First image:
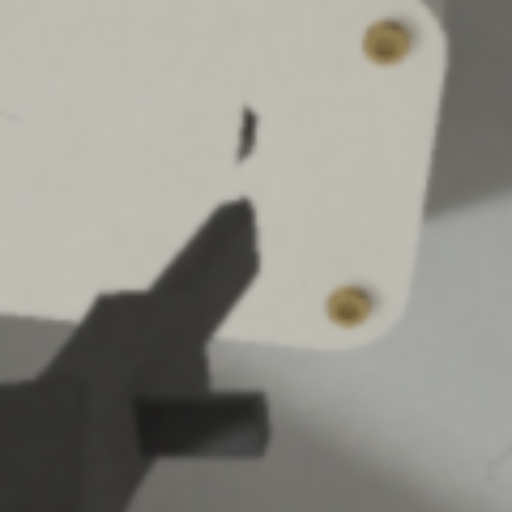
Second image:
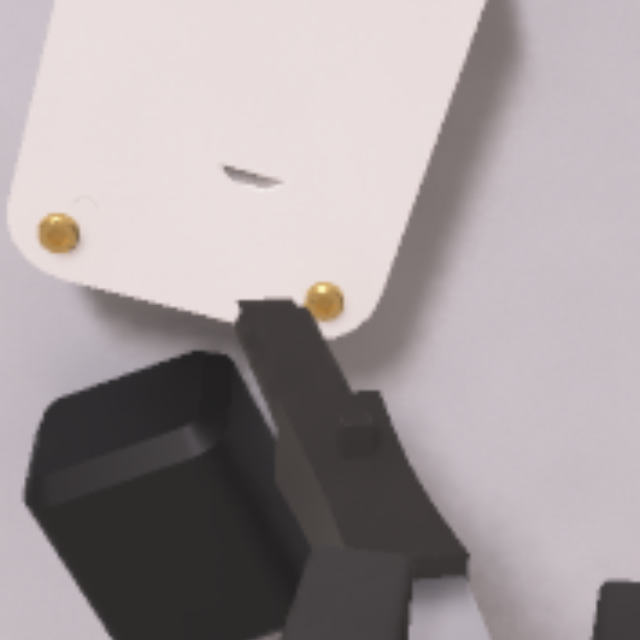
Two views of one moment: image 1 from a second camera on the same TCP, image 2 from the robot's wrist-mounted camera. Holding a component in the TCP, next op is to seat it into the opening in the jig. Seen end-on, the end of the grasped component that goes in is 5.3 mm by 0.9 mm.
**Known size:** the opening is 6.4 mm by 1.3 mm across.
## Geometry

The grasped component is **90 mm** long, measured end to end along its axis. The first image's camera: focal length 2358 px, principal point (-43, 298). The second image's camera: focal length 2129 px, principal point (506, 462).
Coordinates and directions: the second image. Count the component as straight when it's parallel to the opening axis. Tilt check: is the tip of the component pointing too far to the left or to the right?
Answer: left
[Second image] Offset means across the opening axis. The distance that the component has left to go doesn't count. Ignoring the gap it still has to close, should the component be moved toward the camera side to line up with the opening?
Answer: Yes
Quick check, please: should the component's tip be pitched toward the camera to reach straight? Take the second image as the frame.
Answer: Yes
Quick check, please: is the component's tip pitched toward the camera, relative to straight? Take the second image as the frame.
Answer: No
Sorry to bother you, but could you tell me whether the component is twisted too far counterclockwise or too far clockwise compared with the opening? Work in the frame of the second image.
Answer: Counterclockwise
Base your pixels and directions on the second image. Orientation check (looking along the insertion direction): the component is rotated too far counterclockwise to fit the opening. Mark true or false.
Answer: True
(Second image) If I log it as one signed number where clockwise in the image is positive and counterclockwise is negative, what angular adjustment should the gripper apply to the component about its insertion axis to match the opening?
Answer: 14°
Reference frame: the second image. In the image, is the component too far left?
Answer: No
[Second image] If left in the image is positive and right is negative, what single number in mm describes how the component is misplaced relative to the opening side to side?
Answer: -2.1 mm
